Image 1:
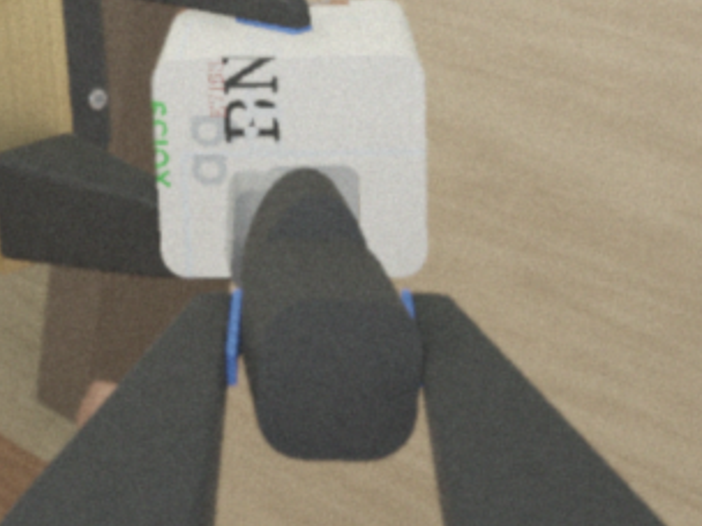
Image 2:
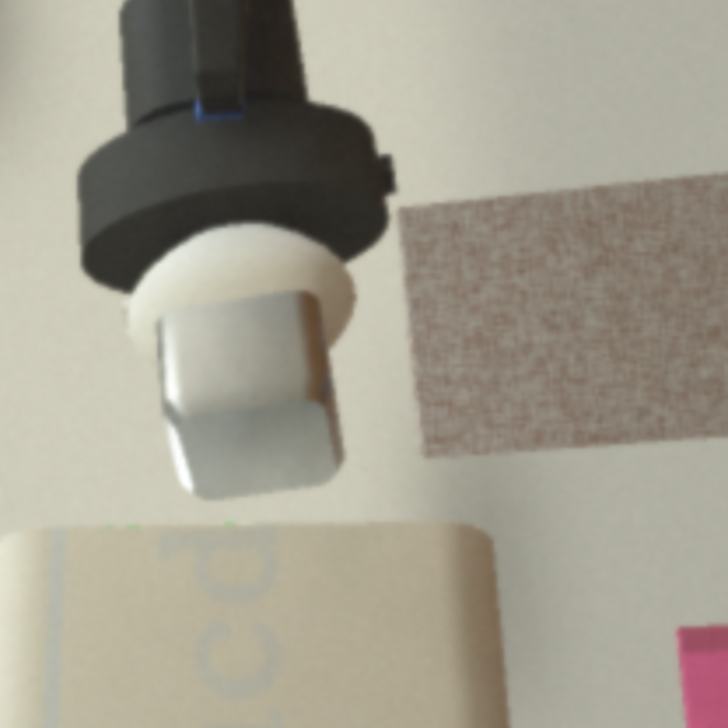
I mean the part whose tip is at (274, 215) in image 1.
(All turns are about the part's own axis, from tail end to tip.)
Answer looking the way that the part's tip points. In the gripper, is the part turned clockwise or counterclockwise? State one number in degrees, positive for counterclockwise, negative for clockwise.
-5
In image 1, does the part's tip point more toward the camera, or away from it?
Away
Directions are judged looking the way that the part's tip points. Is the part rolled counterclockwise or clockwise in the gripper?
Clockwise
